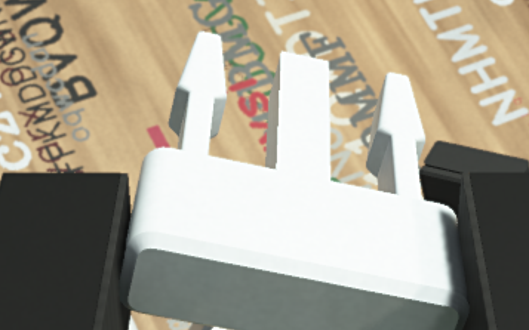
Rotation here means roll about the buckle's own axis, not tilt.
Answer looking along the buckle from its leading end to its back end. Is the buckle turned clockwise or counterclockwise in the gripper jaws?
counterclockwise
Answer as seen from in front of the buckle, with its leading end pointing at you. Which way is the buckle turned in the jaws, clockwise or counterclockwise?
counterclockwise
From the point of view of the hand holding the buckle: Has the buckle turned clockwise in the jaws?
yes
